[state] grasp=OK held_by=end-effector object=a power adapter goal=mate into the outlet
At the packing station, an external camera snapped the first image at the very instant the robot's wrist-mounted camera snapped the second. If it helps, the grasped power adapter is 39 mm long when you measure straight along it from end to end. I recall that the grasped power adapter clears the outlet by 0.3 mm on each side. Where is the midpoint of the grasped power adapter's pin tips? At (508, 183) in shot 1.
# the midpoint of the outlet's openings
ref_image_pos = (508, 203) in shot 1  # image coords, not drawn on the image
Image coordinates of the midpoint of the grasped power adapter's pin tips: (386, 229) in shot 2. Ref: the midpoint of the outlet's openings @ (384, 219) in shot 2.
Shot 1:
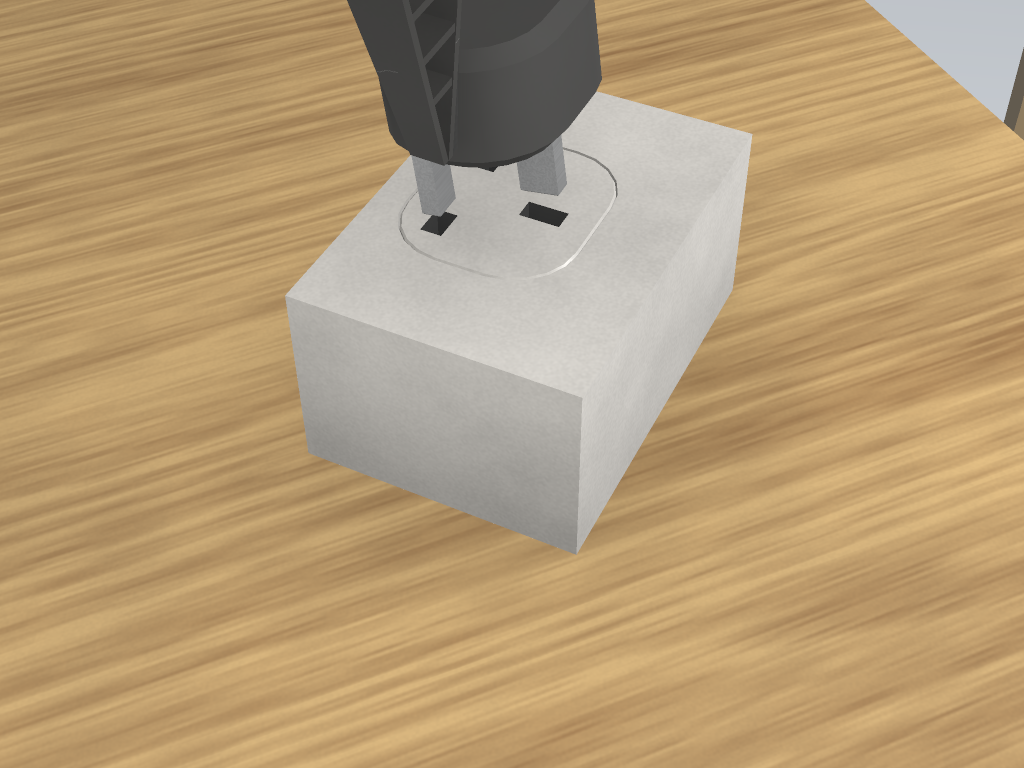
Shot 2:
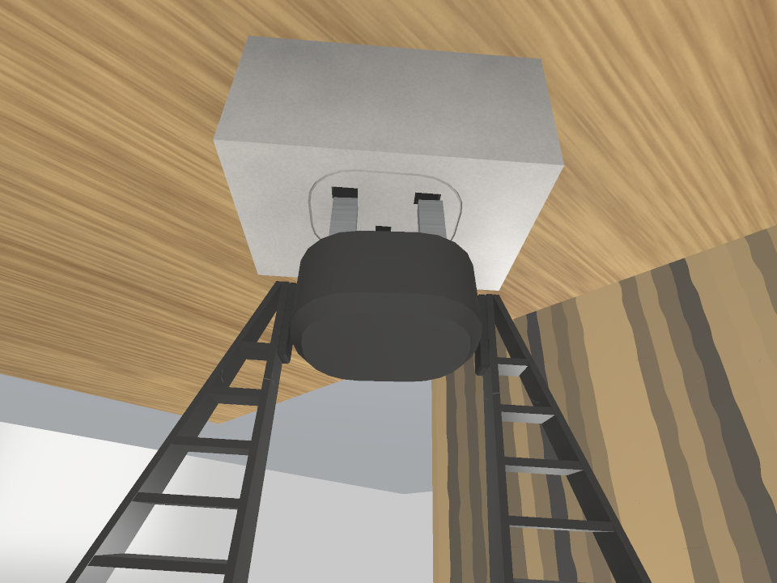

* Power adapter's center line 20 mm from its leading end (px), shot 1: (495, 92)
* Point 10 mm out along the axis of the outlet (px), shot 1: (508, 162)
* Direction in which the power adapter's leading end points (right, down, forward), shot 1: [0.12, 0.76, 0.64]
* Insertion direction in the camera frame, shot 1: [0.01, 0.71, 0.71]
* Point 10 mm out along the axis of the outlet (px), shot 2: (382, 247)
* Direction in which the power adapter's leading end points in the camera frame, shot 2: [0.01, -0.77, 0.63]
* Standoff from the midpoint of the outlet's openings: 4 mm
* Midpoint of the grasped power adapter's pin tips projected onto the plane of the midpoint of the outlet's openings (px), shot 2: (387, 218)
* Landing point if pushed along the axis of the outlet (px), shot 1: (508, 200)
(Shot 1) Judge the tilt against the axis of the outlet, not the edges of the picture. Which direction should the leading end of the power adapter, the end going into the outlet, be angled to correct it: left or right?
left
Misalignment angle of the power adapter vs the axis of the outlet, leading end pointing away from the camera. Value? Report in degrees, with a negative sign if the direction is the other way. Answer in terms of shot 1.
-5
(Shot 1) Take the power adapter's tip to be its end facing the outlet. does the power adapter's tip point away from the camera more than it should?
no
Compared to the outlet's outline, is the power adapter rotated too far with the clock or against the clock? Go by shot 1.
against
